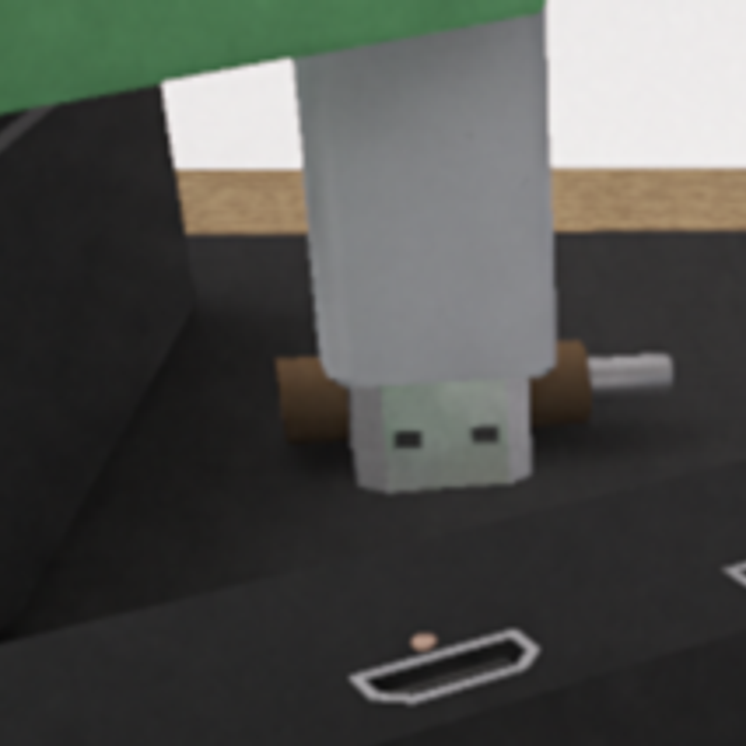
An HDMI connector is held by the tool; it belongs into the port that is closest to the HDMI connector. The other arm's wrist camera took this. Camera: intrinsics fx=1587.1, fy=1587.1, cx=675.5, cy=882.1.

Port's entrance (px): (452, 669)
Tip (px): (445, 481)
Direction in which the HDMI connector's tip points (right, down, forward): [-0.02, 0.85, 0.53]
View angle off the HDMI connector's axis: 72°
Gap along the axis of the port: 15.2 mm
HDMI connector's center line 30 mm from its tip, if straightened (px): (418, 74)
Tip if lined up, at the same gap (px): (440, 500)

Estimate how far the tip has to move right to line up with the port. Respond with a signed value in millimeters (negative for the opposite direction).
-0.5

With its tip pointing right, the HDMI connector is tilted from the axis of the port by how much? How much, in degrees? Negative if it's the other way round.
0

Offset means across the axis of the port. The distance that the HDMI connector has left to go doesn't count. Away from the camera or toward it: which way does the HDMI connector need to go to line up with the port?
toward

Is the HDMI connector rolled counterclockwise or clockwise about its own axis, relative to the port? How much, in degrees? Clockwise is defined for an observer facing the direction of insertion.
Clockwise, 18°

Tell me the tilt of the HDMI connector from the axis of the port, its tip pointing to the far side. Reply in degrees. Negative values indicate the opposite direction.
-5

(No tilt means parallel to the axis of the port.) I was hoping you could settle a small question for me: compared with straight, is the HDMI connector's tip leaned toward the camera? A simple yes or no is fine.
Yes
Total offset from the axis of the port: 3.9 mm
